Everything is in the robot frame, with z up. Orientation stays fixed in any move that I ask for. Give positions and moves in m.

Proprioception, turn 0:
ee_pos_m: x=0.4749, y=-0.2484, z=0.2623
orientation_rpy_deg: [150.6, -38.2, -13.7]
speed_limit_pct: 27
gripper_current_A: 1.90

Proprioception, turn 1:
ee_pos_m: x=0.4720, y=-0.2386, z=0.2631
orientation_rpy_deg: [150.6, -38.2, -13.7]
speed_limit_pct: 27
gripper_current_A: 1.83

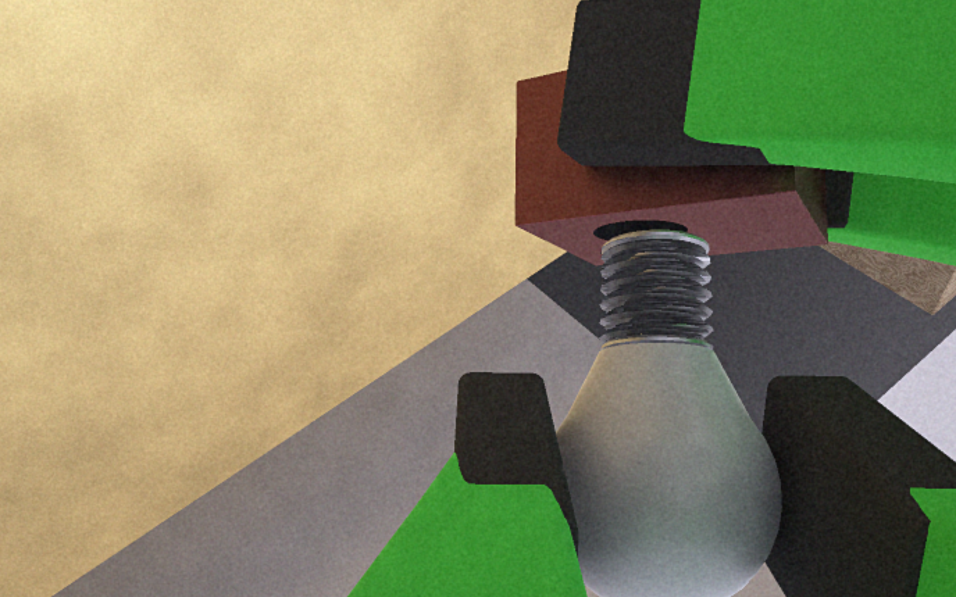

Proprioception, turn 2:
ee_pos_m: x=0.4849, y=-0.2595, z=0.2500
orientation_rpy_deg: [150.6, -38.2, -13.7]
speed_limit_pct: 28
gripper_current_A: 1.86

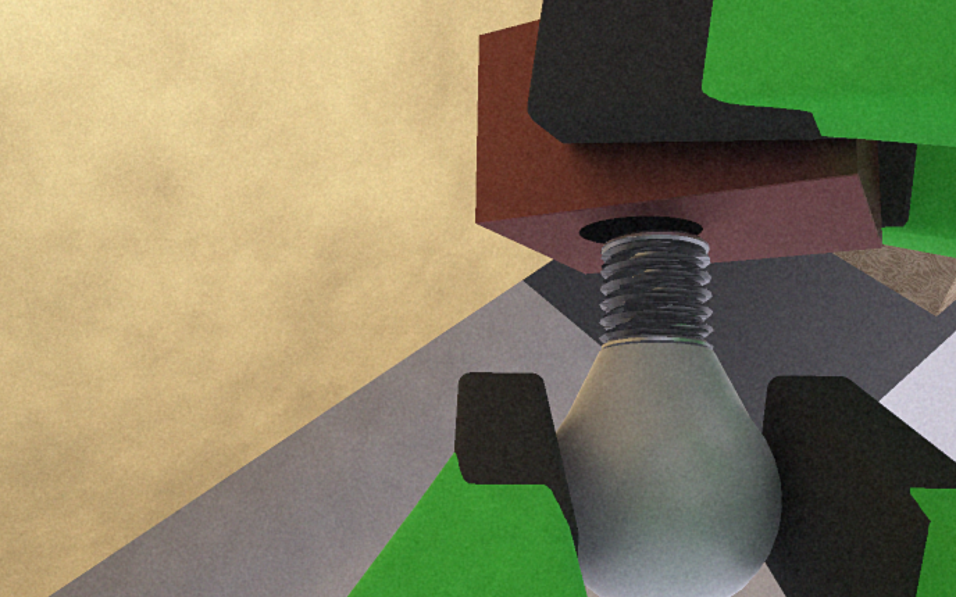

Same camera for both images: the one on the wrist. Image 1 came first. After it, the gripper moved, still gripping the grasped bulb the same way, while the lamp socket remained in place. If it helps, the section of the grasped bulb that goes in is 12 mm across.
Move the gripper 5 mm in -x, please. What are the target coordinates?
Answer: x=0.4799, y=-0.2595, z=0.2500
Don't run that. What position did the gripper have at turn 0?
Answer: x=0.4749, y=-0.2484, z=0.2623
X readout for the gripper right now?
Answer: 0.4849
